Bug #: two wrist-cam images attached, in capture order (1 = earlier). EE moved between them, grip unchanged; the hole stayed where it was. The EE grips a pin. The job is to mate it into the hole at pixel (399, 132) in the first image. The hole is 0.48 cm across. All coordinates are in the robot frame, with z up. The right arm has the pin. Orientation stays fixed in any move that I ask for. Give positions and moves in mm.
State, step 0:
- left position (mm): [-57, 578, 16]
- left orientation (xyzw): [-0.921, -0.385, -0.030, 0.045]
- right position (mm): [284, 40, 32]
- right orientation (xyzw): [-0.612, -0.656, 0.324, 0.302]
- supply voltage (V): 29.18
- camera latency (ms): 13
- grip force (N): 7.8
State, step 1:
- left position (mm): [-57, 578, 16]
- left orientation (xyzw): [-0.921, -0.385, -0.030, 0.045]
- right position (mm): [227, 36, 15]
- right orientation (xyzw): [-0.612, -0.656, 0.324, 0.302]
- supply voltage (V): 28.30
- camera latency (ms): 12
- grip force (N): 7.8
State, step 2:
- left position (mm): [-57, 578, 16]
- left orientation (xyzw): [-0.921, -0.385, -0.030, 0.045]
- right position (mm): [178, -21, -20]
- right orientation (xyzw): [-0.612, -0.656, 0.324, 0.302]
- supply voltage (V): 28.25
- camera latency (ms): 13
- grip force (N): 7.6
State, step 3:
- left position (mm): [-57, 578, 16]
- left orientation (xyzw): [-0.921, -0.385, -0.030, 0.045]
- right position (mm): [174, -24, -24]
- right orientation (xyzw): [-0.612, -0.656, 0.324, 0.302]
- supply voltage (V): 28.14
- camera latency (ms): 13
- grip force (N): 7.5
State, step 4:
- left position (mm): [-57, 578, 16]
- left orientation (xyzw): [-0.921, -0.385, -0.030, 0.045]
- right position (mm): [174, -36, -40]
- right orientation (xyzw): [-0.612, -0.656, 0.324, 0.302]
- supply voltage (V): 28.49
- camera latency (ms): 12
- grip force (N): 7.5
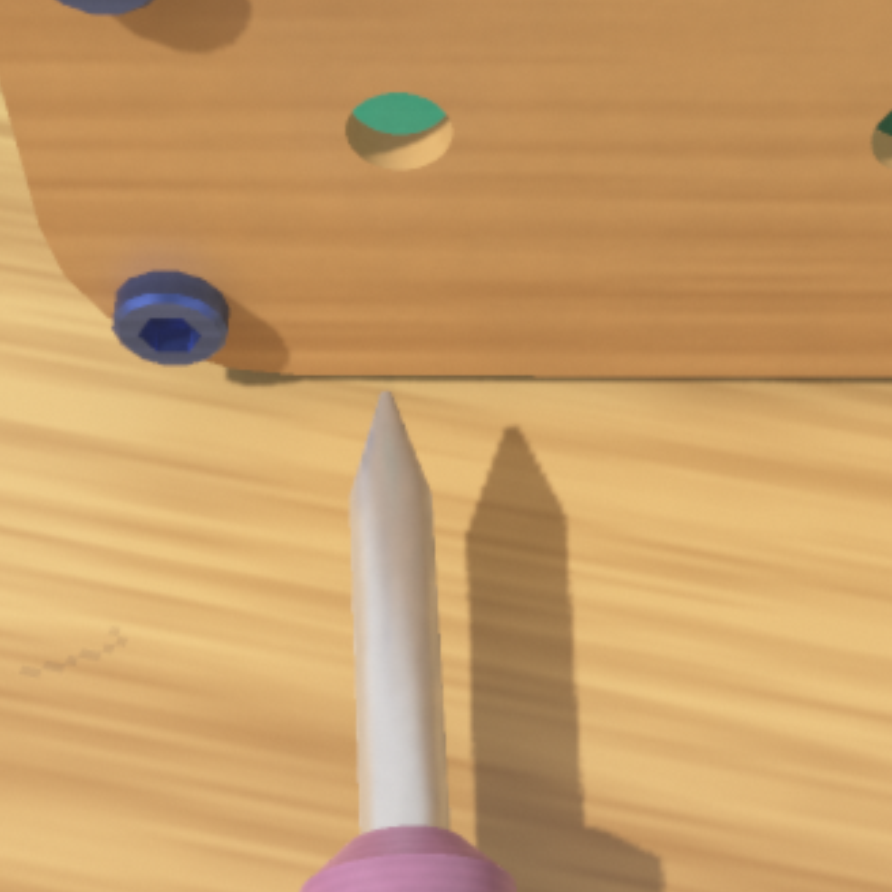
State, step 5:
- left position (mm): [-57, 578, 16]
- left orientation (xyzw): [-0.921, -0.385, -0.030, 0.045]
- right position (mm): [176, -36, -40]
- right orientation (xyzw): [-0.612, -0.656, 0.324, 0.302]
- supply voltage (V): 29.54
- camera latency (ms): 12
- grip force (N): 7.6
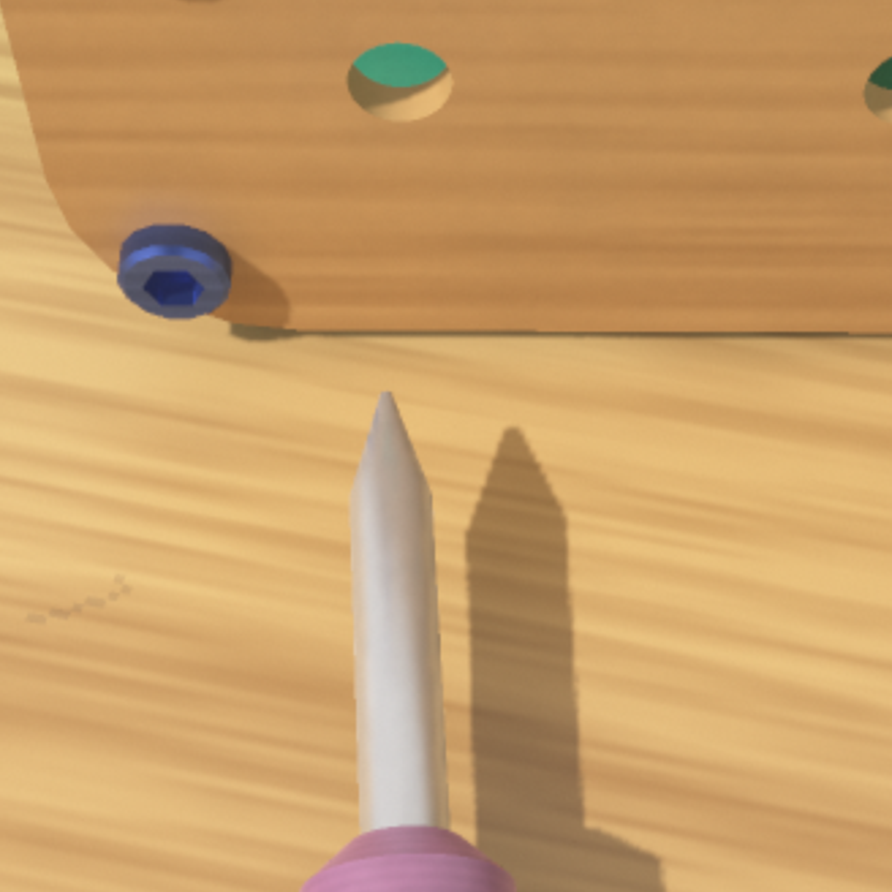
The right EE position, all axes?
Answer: [176, -36, -40]
